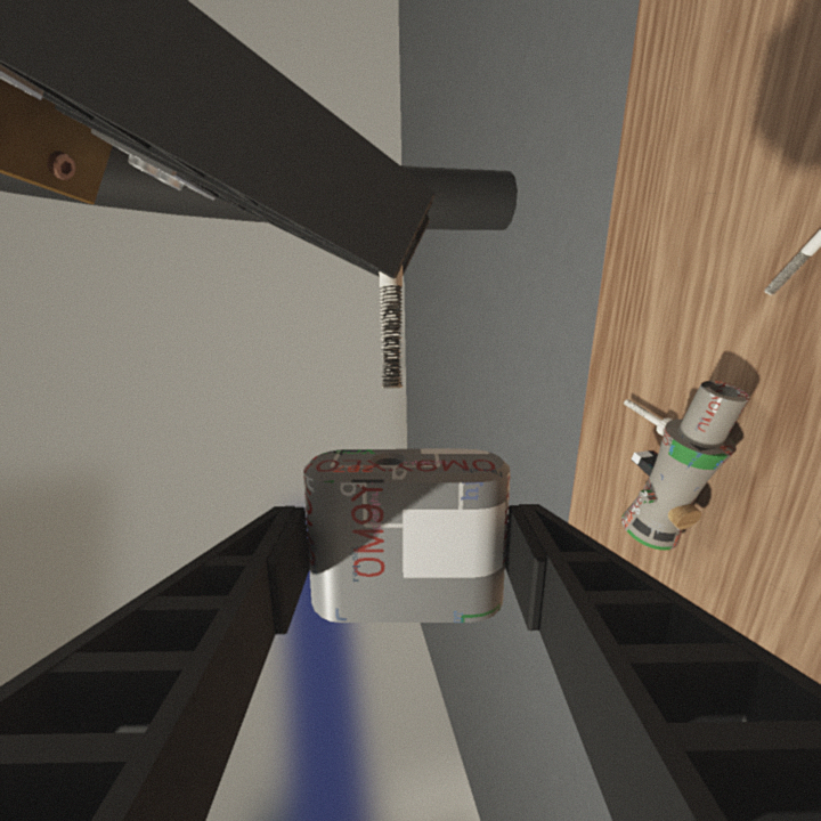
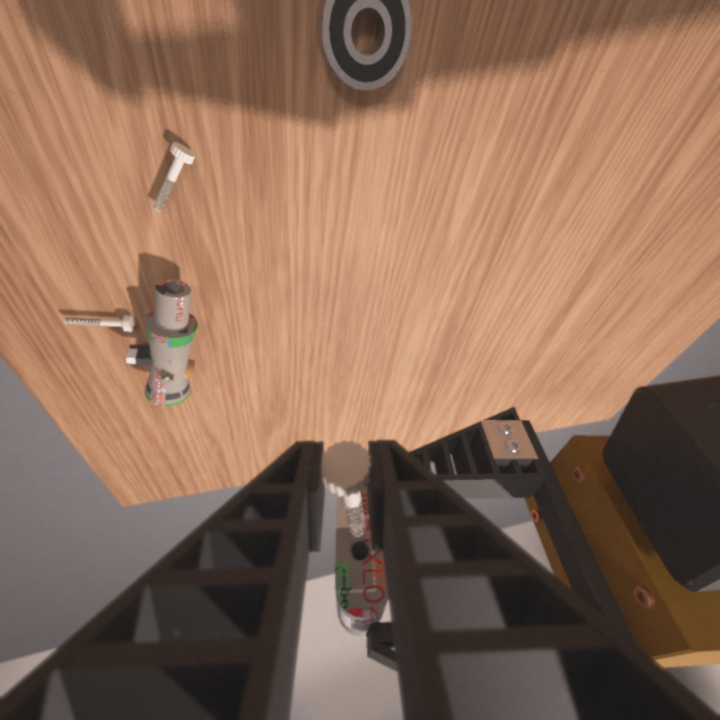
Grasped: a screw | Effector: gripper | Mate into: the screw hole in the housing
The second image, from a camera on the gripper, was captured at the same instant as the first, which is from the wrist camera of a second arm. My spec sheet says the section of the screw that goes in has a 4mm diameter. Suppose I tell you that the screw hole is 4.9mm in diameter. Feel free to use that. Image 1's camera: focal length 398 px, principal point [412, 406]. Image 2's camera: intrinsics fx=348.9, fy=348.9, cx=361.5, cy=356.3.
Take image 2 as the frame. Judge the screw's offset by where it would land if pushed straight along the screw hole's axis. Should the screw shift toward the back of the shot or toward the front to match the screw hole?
Toward the front
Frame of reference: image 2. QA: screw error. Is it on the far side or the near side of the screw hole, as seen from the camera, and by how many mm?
Far side, 1 mm
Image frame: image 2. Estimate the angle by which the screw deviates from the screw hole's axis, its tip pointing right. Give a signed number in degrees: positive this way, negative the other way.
5
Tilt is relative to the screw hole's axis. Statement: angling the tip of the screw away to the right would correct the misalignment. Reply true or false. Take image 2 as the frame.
false
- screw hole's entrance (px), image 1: [388, 459]
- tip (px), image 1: [392, 387]
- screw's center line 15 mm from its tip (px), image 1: [391, 299]
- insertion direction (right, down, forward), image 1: [0.00, 0.97, 0.22]
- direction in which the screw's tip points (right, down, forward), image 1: [0.01, 0.99, 0.13]
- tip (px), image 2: [357, 528]
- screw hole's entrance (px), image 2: [360, 549]
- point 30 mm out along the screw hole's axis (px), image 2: [363, 502]
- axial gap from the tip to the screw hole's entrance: 13 mm
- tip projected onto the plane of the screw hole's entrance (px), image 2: [356, 546]
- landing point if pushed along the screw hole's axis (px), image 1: [393, 457]
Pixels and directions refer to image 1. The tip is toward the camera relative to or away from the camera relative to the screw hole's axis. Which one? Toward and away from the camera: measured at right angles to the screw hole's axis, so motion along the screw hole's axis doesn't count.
away
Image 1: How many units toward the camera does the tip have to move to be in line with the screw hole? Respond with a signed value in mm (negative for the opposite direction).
1
